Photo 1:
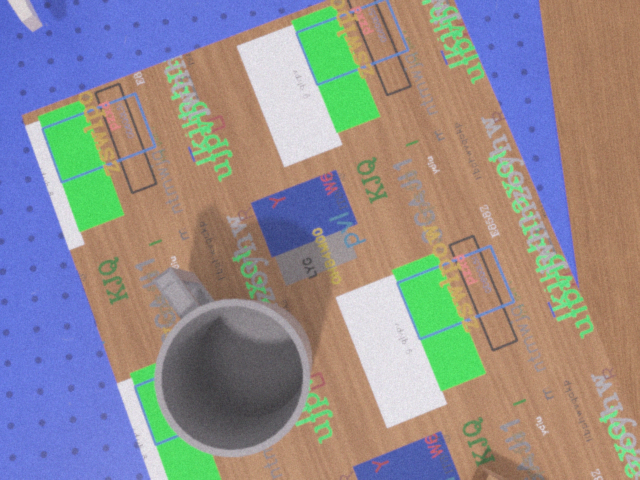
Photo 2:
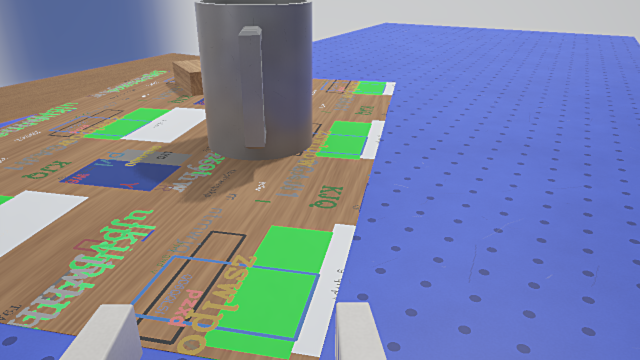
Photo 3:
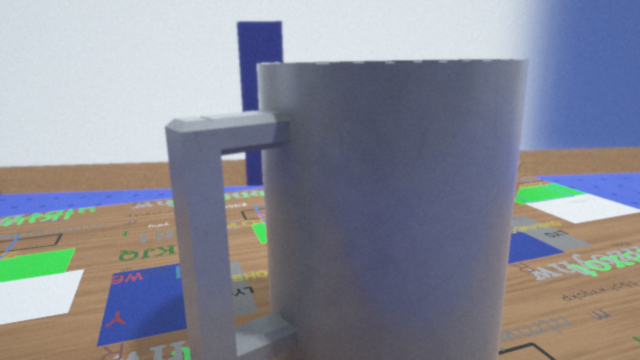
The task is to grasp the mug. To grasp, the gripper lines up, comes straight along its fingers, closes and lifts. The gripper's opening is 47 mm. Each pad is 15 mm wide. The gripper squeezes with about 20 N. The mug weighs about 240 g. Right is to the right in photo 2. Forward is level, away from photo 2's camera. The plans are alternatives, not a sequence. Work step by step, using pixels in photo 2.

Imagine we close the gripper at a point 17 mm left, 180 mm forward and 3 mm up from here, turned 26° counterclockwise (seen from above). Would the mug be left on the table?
Open fingertips: (217, 115) and (293, 105)
Their height above the table: 44 mm
Way in: clear.
Between the pads: nothing. They close 3 mm short of it.
Answer: Yes.

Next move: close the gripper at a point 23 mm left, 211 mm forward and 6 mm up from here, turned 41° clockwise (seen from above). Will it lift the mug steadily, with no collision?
Open fingertips: (229, 86) and (279, 97)
Their height above the table: 48 mm
Way in: a finger hits the mug at (262, 90).
Answer: No.

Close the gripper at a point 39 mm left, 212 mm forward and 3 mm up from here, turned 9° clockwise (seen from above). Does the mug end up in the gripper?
Open fingertips: (194, 95) and (265, 98)
Their height above the table: 45 mm
Way in: a finger hits the mug at (255, 96).
Answer: No
